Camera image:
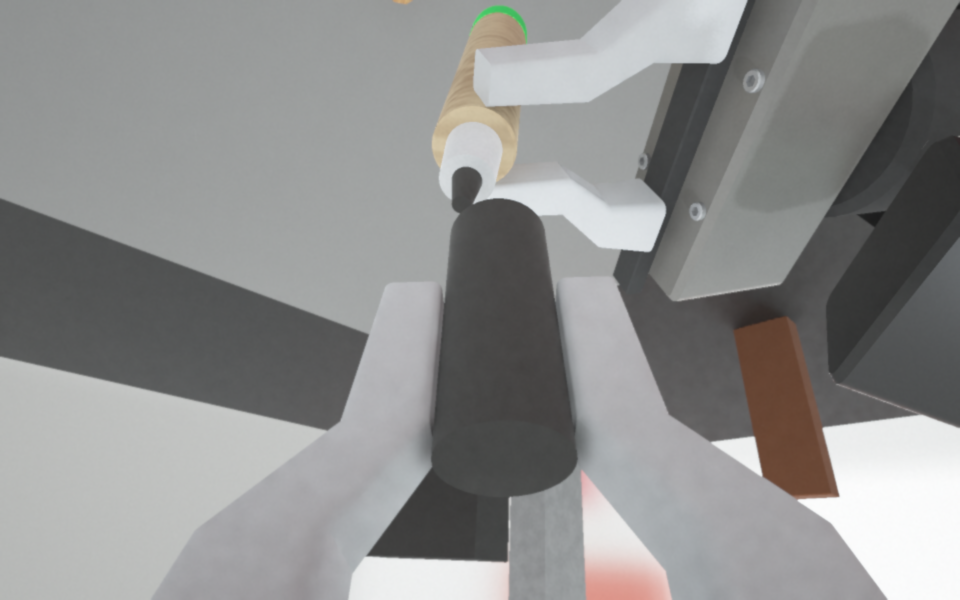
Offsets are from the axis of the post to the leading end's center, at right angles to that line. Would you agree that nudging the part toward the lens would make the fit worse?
No
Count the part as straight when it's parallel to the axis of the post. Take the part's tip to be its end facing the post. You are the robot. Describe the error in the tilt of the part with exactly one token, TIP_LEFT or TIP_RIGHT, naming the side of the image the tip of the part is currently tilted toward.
TIP_LEFT
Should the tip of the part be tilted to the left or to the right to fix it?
The tip should be tilted to the right.
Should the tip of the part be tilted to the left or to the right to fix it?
The tip should be tilted to the right.
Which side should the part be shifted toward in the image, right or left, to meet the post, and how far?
Left, 7.7 mm
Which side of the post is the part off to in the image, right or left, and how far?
Right, 7.7 mm
